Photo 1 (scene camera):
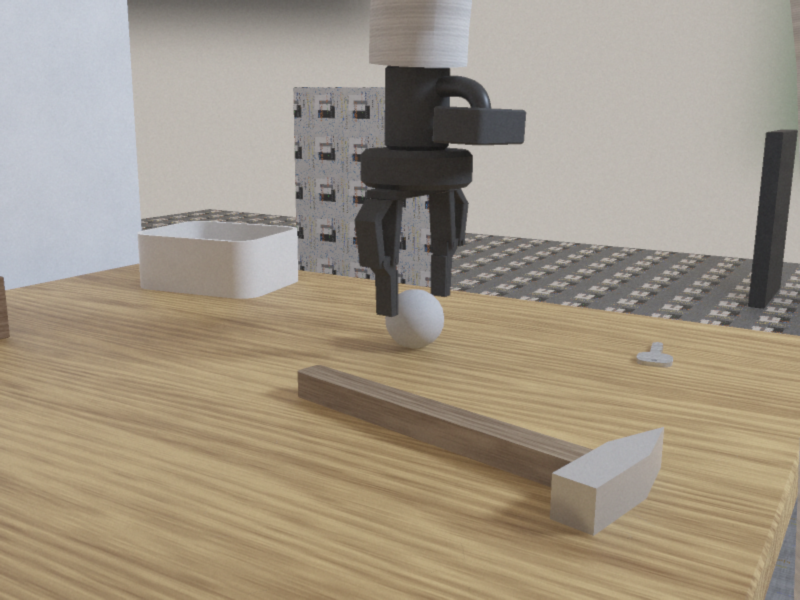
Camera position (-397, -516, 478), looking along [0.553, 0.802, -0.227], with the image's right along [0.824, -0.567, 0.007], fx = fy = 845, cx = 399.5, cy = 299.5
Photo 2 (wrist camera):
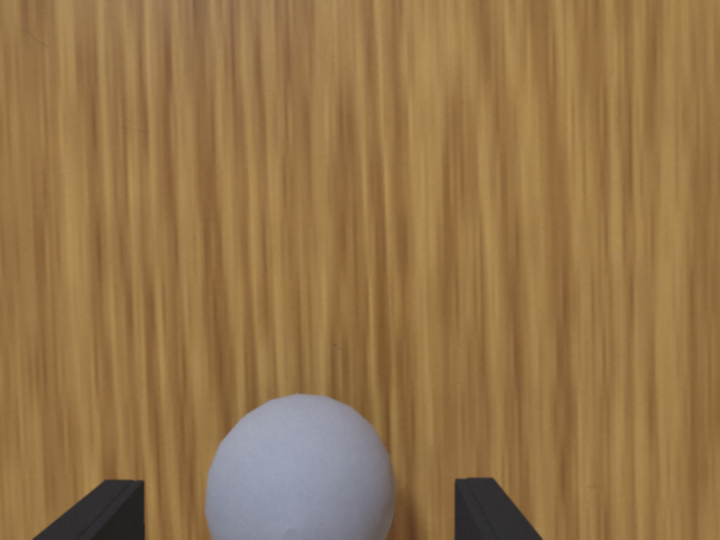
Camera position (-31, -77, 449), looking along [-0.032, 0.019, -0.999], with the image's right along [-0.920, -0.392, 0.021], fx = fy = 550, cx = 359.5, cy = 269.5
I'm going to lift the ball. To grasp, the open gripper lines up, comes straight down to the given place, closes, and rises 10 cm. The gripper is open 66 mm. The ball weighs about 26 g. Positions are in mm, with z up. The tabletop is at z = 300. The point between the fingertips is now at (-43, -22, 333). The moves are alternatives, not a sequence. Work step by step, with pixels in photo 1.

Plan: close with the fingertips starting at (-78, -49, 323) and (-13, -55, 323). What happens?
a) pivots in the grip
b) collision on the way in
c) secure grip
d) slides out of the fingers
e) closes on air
Open fingertips: (395, 331) and (475, 320)
Their height above the table: 23 mm
Way in: clear.
Between the pads: nothing. They close 3 mm to the side of it.
Answer: e

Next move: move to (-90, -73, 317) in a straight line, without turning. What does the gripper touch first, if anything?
Path of the gripper's tip: (415, 304) to (400, 351)
Height above the table: 33 mm to 17 mm
After 15 mm, a finger hits the ball at (428, 302).
Answer: The ball

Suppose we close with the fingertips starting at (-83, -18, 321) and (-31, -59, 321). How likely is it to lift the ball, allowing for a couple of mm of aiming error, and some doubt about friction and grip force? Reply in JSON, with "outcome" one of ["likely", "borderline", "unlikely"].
Open fingertips: (366, 326) and (458, 328)
Their height above the table: 21 mm
Way in: clear.
The fingers overlap it by 16 mm from their tips.
They meet a corner or a slope.
That's too steep for friction to hold.
Answer: {"outcome": "unlikely"}

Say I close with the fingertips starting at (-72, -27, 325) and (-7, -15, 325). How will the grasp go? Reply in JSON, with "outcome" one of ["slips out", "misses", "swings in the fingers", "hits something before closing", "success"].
Open fingertips: (385, 321) and (447, 306)
Their height above the table: 25 mm
Way in: clear.
The fingers overlap it by 19 mm from their tips.
Width at the pads: 42 mm
Once gripped, the pads press on it about 10° from head-on.
Weight: about 26 g
Center of mass: (414, 318), 1 mm horizontally from the middle of where it's gripped
The pads can hold that.
Answer: {"outcome": "success"}

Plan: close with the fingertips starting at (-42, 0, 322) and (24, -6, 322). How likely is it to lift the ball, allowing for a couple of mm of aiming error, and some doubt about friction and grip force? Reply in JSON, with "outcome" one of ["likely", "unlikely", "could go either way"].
Open fingertips: (399, 312) and (471, 302)
Their height above the table: 22 mm
Way in: a finger hits the ball at (400, 295).
Answer: {"outcome": "unlikely"}

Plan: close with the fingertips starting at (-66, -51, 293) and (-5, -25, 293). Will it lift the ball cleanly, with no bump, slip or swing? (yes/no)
Open fingertips: (411, 370) and (456, 349)
Their height above the table: -7 mm
Way in: a finger hits the table at (417, 364).
Answer: no
